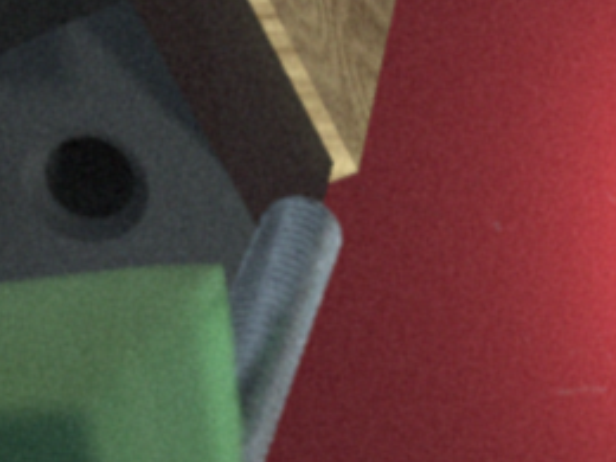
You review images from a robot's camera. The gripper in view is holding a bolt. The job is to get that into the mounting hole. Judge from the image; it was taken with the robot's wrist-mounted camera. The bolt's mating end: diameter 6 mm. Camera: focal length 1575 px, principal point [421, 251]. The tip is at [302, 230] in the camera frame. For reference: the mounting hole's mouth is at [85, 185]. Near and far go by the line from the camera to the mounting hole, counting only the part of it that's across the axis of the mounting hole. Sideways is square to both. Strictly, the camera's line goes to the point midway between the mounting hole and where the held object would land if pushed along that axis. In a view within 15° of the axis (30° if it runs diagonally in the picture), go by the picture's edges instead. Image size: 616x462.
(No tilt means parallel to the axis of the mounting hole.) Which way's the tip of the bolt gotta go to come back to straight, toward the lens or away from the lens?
Away

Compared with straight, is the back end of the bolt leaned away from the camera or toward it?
Away from the camera
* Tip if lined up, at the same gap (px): [72, 208]
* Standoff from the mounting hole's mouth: 3.8 mm

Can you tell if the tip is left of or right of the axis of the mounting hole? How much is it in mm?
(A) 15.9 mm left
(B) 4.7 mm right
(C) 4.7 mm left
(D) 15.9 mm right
D

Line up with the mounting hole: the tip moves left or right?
Left
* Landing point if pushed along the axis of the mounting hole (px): [308, 207]

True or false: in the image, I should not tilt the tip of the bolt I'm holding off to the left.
False

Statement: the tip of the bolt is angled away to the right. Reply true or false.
true
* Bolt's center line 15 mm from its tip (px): [254, 348]
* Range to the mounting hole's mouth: 12.1 cm
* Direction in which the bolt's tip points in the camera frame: [0.14, -0.52, 0.84]
